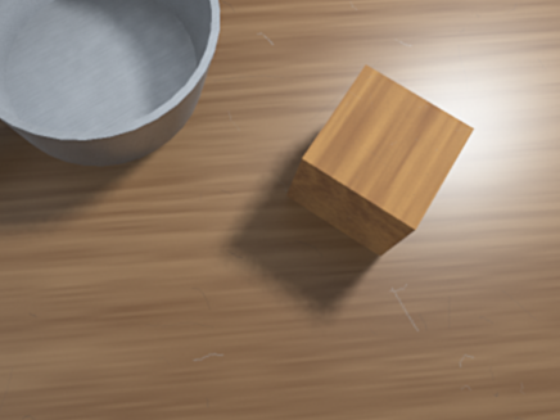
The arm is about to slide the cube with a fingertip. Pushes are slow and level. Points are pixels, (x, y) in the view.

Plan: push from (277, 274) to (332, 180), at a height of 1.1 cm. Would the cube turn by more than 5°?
Yes
